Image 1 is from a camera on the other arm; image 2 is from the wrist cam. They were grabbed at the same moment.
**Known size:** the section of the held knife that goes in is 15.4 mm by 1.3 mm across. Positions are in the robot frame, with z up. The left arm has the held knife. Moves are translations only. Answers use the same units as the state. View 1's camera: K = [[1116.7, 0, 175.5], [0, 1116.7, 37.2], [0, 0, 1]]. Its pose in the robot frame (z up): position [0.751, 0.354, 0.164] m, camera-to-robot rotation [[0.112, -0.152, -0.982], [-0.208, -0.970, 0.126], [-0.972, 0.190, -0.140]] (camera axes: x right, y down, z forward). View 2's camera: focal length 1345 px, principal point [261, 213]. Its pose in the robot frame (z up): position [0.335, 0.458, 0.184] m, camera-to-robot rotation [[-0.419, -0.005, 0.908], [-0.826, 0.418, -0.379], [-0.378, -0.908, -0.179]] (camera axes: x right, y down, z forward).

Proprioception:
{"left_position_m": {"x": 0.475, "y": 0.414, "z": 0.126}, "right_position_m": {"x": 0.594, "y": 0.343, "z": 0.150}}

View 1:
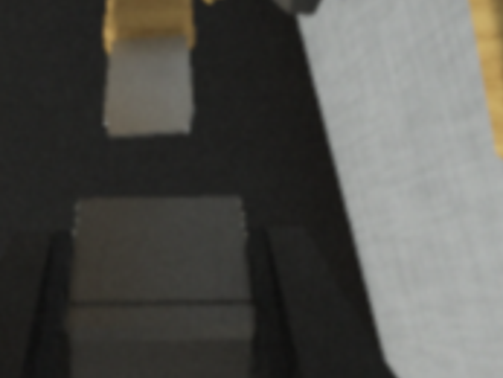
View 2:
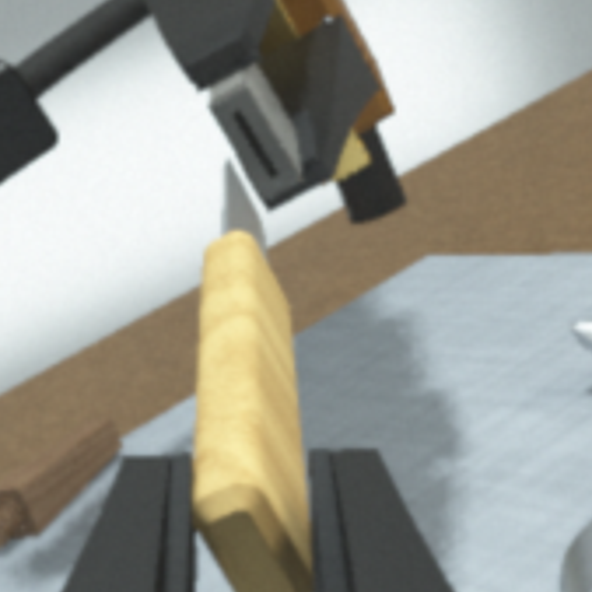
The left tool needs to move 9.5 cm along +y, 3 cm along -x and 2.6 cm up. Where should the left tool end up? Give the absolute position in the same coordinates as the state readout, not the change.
{"x": 0.445, "y": 0.509, "z": 0.152}
